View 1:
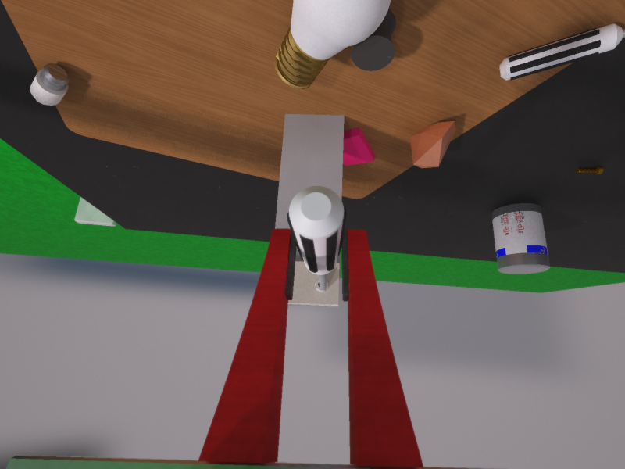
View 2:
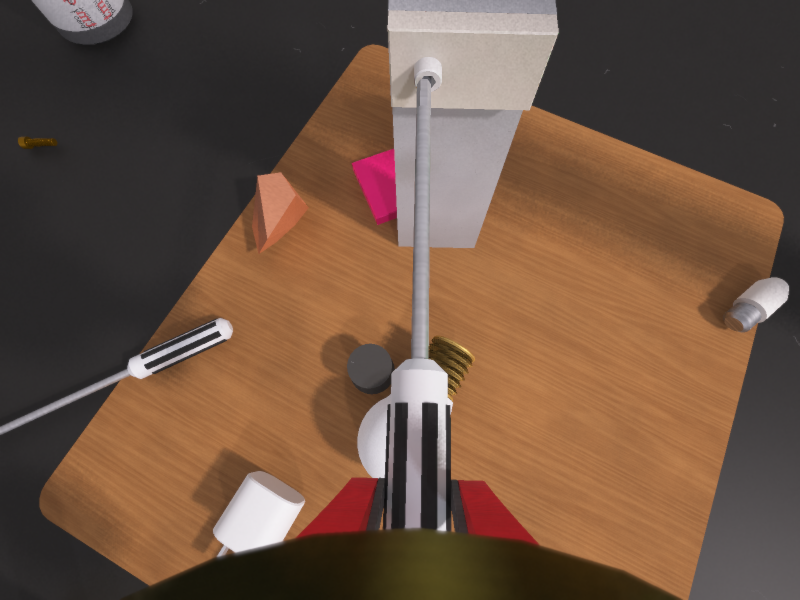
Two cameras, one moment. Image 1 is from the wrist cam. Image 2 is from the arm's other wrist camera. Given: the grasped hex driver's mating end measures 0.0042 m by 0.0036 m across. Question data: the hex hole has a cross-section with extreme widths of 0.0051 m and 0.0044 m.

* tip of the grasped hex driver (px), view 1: [323, 287]
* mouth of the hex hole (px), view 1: [321, 284]
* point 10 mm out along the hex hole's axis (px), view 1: [321, 282]
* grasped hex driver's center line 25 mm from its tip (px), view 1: [322, 281]
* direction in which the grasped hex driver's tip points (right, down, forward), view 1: [0.02, 0.28, 0.96]
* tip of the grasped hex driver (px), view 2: [423, 83]
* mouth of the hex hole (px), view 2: [427, 81]
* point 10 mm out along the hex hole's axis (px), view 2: [427, 108]
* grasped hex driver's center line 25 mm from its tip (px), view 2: [422, 154]
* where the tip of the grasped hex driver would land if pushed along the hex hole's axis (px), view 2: [424, 75]
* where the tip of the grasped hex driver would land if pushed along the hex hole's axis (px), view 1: [323, 288]
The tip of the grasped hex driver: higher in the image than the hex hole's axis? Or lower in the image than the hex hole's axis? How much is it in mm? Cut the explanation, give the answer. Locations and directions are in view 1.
2 mm lower
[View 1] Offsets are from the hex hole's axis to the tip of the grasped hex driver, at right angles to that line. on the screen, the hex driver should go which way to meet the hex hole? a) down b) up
b
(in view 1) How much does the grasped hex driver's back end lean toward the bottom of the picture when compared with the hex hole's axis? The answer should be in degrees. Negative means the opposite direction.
0
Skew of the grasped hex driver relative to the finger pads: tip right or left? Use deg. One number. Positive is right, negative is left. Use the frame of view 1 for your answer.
0
